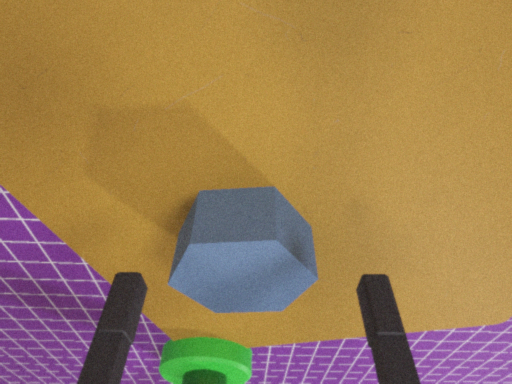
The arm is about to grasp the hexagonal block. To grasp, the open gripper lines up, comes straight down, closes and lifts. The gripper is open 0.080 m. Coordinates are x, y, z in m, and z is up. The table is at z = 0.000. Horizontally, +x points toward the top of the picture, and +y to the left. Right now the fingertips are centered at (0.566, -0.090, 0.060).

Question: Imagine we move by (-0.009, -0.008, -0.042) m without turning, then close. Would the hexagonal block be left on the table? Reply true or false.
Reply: true

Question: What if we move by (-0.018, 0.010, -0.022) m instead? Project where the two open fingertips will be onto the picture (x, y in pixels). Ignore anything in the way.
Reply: (144, 257) and (318, 258)

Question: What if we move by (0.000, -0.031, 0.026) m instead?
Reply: (220, 353) and (471, 356)

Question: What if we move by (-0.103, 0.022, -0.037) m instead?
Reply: (161, 312) and (281, 313)

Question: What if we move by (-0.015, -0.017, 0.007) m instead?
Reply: (192, 318) and (398, 320)

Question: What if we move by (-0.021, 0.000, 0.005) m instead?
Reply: (153, 319) and (349, 321)

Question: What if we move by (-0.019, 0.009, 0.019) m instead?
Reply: (119, 351) and (332, 354)
